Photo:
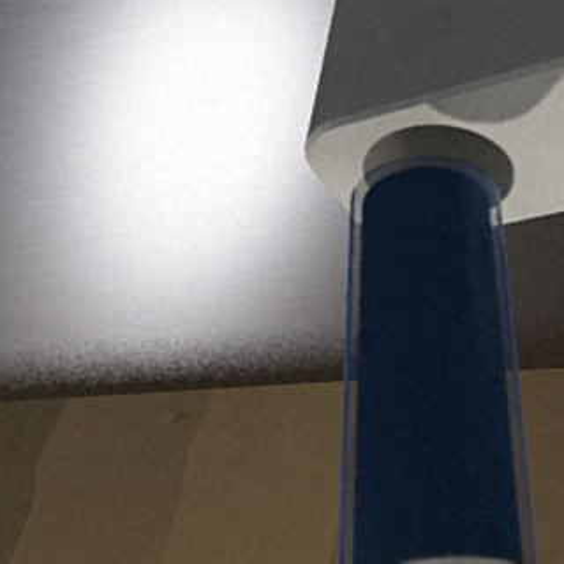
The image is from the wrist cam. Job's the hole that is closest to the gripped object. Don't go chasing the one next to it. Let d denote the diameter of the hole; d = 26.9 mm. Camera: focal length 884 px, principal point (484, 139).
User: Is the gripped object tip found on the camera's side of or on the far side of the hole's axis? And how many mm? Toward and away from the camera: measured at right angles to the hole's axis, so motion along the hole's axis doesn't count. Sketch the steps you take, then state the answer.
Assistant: Leading end at (425, 198), hole at (438, 175)
Gap along the axis ≈ 12.4 mm
Pushed straight in, it lands at (430, 138)
Its miss has a component of 35.4 px towards the camera
Scale that way ≈ 3.7 px/mm
Offset = 35.4 / 3.7 = 9.6 mm
So: Camera's side, 9.6 mm

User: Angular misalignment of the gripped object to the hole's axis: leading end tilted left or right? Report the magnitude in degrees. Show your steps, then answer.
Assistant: Leading end at (425, 198)
50 mm back along its center line: (436, 526)
If it were straight, that would be at (395, 527)
The difference has a component of 40.7 px right
At about 8.25 px/mm, that's 40.7 / 8.25 = 4.9 mm
Its back end leans asin(4.9 / 50) = 6° that way, so its leading end points left
So: Left, 6°
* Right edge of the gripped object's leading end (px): (491, 198)
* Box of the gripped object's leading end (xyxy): [358, 155, 492, 236]
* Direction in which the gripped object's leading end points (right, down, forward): [-0.07, -0.75, 0.66]
